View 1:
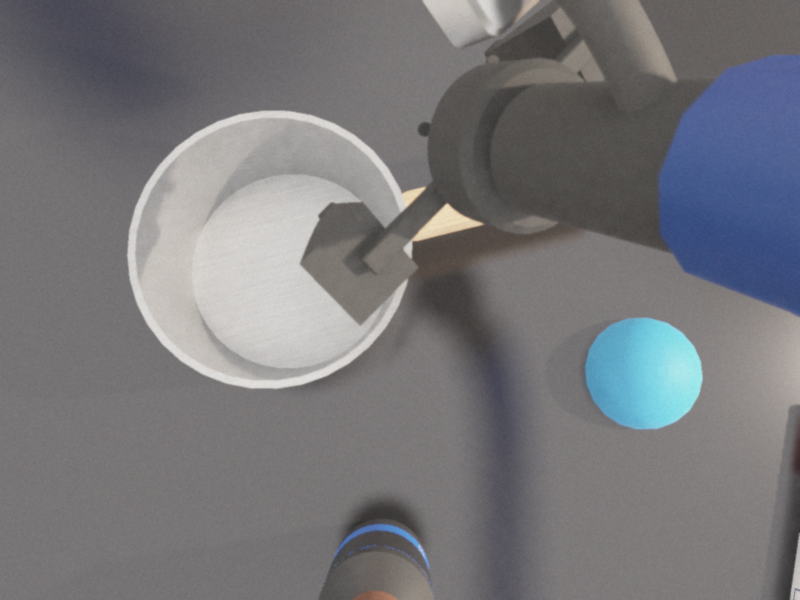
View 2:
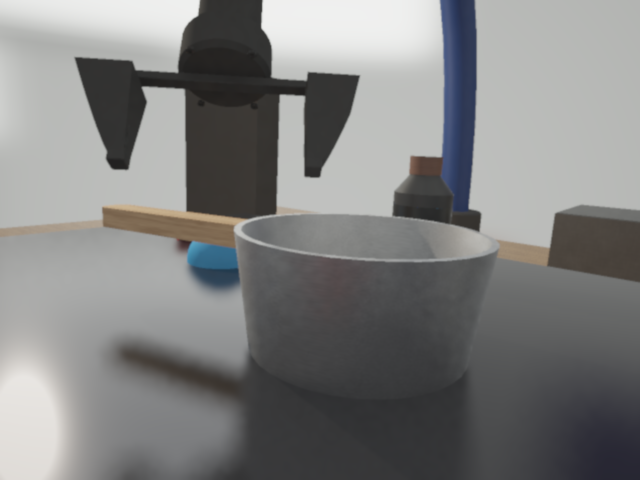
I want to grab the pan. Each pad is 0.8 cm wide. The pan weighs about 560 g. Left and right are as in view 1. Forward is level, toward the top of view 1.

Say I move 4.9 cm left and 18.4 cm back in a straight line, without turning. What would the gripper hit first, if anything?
Nothing
